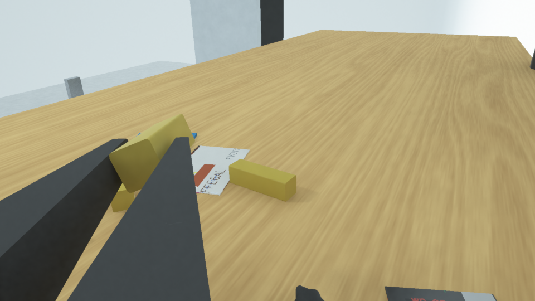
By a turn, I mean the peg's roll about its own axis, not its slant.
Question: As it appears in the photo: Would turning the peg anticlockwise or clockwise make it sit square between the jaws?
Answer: Clockwise

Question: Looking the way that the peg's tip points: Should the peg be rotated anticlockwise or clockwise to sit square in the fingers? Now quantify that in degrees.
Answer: 21 degrees clockwise
